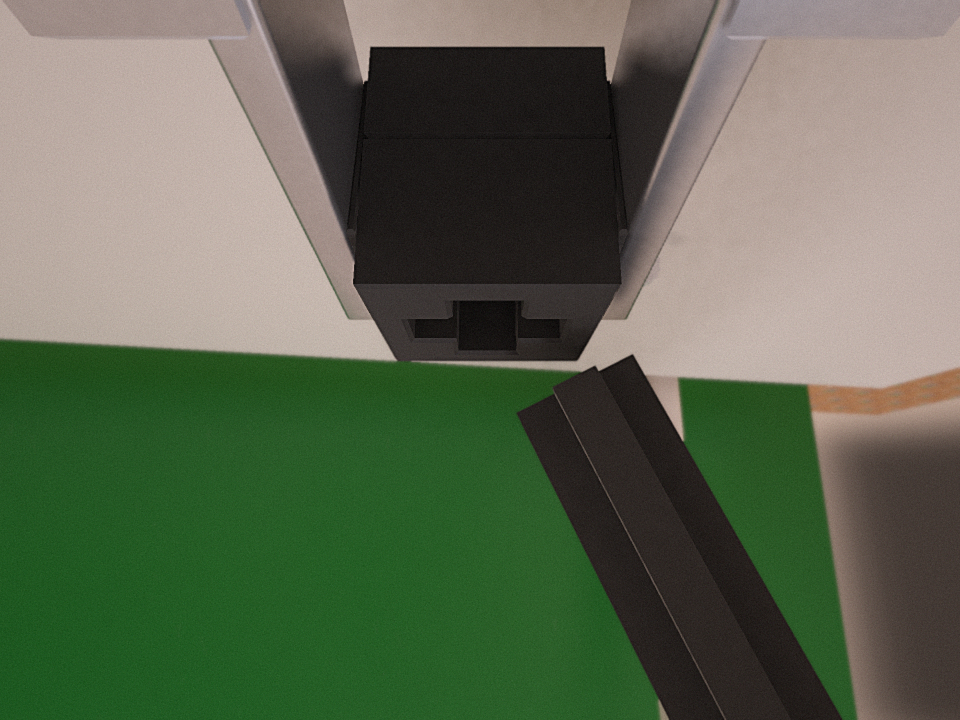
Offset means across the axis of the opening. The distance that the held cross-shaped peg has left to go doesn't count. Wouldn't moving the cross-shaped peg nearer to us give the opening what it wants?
Yes
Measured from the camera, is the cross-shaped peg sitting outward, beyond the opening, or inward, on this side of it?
Outward
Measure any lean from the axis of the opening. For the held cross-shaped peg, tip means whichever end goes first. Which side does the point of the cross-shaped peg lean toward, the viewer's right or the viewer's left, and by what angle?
The viewer's left, 25°
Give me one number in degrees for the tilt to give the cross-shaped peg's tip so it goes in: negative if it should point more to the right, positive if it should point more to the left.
-25°
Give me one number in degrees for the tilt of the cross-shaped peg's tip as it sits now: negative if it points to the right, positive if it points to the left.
+25°
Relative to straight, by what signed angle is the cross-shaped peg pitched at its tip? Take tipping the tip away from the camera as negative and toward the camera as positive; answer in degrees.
+2°
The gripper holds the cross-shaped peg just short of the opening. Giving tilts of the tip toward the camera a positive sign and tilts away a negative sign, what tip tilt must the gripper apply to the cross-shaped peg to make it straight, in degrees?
-2°
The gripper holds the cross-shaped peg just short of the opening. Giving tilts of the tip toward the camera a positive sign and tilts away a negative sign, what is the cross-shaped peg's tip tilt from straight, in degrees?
+2°
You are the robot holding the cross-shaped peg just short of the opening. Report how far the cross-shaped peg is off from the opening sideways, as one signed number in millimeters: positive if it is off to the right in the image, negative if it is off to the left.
+11.4 mm
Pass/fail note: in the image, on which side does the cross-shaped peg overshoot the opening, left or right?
Right
